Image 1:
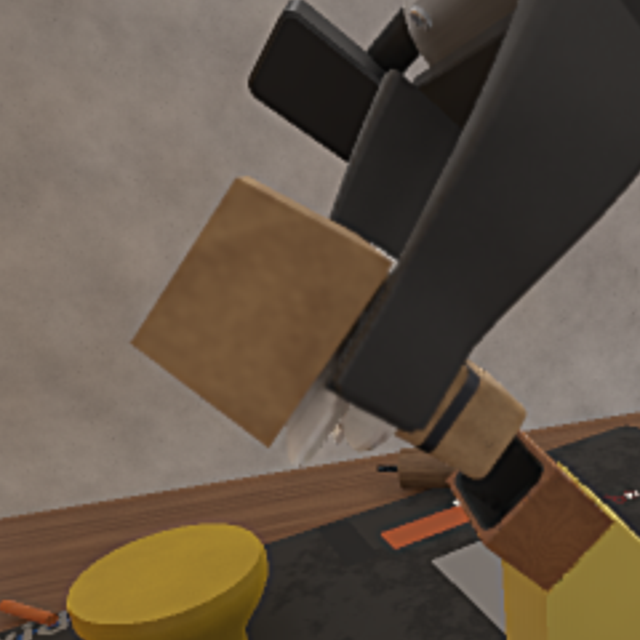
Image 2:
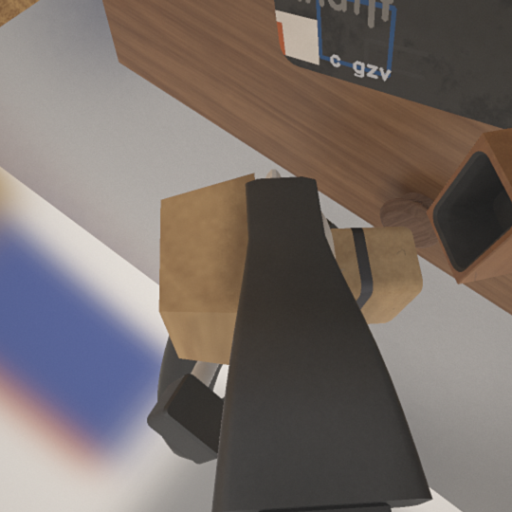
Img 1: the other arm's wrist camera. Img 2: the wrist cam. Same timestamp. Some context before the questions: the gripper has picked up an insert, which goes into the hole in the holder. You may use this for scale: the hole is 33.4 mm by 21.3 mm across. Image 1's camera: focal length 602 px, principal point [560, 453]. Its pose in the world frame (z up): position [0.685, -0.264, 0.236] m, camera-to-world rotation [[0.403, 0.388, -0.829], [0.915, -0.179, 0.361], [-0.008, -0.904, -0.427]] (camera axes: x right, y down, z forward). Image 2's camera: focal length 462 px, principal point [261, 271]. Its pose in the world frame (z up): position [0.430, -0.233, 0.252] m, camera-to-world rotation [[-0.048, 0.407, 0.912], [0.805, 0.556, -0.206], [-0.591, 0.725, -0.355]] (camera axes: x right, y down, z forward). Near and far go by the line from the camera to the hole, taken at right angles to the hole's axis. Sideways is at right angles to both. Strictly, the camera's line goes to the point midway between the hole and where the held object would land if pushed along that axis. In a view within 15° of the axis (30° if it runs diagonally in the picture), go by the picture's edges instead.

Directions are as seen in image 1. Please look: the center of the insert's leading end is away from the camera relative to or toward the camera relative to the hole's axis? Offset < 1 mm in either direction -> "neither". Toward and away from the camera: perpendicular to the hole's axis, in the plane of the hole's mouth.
Toward
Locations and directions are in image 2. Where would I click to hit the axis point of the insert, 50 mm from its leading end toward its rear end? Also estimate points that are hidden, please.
[230, 285]
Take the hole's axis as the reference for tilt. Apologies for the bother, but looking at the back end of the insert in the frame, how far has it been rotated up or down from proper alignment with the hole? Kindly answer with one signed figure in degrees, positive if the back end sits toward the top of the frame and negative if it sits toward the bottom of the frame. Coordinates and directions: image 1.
-8.9°
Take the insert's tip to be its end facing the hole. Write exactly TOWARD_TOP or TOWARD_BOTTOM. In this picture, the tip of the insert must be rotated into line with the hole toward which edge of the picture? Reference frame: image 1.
TOWARD_BOTTOM
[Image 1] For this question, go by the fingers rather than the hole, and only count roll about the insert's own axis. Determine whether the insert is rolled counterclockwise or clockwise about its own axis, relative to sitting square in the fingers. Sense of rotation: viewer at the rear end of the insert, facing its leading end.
Clockwise
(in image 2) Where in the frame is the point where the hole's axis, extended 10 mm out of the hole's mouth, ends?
[435, 222]
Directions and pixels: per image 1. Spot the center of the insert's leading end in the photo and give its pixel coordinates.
[485, 424]
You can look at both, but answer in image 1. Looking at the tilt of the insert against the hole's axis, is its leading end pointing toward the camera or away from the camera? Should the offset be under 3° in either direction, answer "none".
none
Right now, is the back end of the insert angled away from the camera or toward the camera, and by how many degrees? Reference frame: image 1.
Away from the camera, 1.6 degrees
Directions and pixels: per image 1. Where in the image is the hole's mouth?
[495, 474]
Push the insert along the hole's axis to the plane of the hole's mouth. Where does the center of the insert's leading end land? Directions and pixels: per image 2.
[459, 264]
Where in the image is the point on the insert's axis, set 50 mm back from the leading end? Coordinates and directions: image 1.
[288, 301]
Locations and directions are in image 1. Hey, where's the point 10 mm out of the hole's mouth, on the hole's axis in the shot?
[471, 454]
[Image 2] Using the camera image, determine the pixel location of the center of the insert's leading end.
[398, 277]
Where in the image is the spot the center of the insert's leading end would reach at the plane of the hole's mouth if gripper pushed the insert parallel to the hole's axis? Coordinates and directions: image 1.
[536, 470]
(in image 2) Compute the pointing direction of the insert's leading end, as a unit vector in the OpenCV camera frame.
[1.00, -0.04, 0.09]
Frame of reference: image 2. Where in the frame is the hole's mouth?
[467, 216]
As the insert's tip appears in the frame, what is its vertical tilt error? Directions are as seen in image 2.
Tip tilted down
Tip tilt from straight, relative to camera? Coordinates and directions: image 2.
2.7° toward the camera.
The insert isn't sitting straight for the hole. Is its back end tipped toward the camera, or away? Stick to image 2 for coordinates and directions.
Away
